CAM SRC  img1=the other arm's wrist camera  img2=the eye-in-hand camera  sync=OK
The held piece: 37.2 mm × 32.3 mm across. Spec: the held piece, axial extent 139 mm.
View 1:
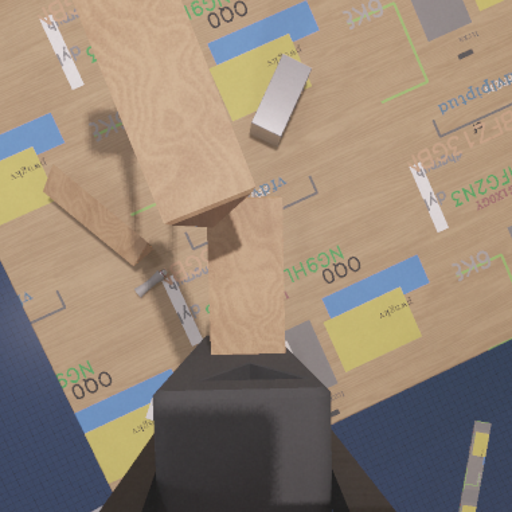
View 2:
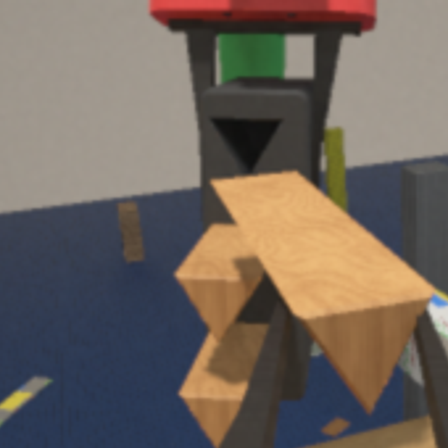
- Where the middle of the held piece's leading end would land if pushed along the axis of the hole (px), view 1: [216, 365]
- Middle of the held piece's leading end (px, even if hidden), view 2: [255, 199]
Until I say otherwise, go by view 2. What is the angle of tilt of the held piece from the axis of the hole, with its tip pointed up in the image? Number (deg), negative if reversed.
1
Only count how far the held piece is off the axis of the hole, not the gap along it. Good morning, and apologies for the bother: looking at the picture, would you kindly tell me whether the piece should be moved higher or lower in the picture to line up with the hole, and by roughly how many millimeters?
Higher, by 15.8 mm
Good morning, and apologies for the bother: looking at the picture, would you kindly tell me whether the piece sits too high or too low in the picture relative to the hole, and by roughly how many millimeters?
Too low, by 15.8 mm
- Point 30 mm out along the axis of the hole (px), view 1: [249, 291]
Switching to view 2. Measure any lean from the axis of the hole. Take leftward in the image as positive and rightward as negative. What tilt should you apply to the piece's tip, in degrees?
-20°
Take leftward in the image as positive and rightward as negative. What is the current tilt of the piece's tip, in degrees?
20°
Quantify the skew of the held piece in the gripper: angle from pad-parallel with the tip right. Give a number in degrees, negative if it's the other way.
-19
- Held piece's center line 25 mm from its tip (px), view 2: [267, 215]
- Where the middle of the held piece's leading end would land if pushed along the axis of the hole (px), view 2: [272, 171]
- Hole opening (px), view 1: [251, 372]
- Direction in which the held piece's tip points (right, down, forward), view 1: [0.38, 0.93, 0.03]
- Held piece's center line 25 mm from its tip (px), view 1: [188, 158]
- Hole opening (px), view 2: [246, 140]
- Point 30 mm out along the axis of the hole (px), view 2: [235, 150]
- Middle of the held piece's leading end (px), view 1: [211, 216]
